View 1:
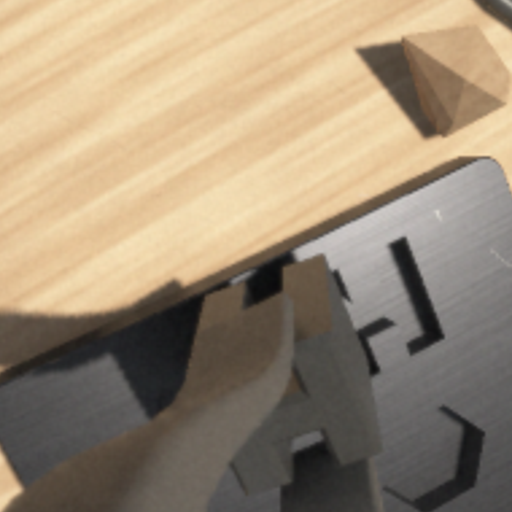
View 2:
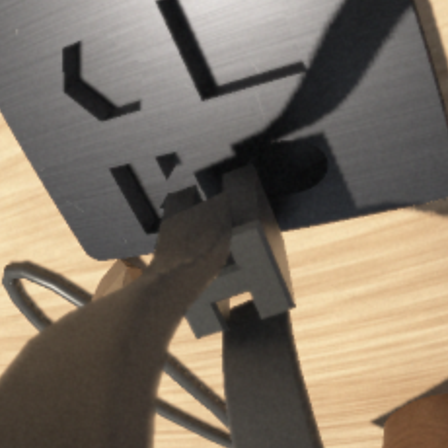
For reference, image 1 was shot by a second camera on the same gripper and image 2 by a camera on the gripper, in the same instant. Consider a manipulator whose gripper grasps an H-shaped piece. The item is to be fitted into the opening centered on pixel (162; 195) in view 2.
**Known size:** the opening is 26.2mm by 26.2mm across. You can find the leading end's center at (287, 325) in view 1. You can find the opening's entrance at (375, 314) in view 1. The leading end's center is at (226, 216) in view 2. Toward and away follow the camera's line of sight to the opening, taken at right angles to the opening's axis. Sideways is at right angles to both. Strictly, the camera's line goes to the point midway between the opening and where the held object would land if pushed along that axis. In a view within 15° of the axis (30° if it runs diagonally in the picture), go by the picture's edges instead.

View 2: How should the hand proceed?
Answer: Swing the H-shaped piece's back end 8° left and 18° away from the camera, pivoting on its leading end. Move the H-shaped piece 19 mm left and 8 mm away from the camera. Then guide it straight in.
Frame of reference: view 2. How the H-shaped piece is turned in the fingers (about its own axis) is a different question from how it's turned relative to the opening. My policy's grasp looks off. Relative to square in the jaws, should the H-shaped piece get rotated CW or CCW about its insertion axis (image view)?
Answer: CCW
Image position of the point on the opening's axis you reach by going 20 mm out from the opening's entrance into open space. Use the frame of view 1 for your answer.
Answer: (410, 334)
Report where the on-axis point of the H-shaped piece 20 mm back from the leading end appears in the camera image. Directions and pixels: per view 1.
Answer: (287, 372)
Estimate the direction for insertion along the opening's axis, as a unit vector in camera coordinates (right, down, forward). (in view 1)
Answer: [-0.22, -0.05, 0.97]
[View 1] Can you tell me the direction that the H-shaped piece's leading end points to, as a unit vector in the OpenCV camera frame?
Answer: [0.02, -0.28, 0.96]
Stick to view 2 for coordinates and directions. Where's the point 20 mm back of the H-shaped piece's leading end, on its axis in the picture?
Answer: (226, 250)
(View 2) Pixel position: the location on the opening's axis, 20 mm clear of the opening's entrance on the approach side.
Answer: (138, 237)
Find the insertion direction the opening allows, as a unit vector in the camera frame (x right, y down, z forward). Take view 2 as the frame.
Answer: [0.27, -0.47, 0.84]
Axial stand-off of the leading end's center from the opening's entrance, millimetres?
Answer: 5 mm
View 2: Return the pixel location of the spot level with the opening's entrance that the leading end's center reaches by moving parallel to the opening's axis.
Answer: (230, 205)
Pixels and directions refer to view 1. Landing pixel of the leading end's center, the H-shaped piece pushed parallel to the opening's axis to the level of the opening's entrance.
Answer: (281, 320)
